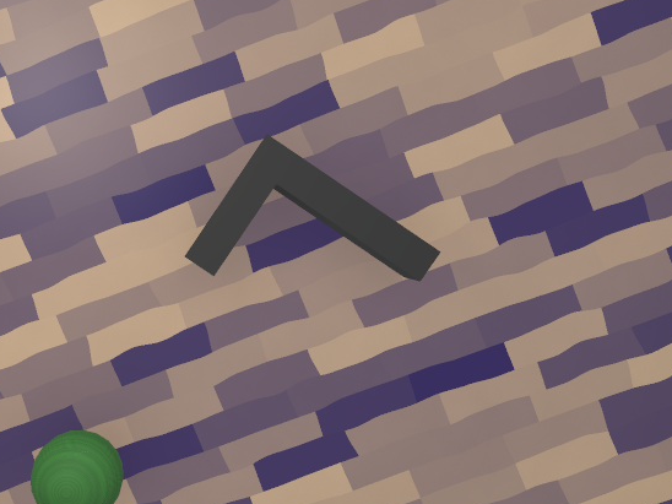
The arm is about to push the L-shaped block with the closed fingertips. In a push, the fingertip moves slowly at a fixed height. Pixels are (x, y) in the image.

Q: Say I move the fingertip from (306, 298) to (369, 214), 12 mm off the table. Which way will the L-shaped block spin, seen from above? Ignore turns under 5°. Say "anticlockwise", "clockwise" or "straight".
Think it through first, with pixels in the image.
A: In the image, it goes mostly up.
The center of mass is at (301, 213).
The push's line passes right of the center of mass.
Pushing up, right of the center of mass, turns it counterclockwise.
Answer: anticlockwise
